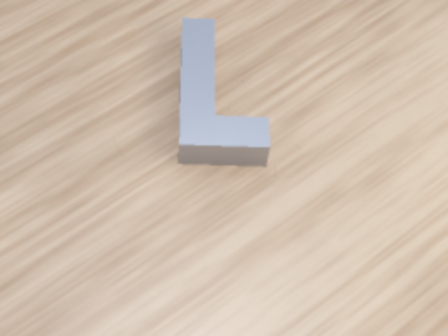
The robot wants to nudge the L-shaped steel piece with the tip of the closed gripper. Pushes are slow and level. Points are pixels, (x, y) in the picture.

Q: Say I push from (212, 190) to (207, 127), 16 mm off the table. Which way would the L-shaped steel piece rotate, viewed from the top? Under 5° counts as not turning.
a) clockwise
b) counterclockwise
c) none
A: c
